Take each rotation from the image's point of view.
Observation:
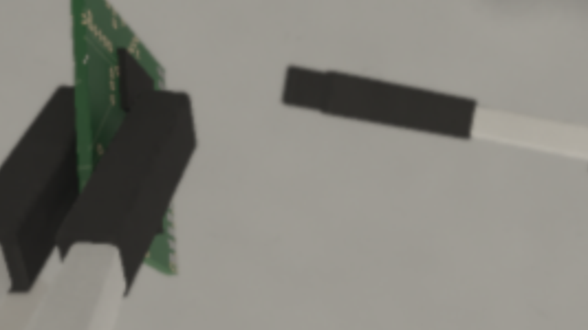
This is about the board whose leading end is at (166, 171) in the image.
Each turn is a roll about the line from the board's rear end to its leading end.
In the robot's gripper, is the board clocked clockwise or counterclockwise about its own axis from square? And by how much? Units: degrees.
Counterclockwise, 9 degrees
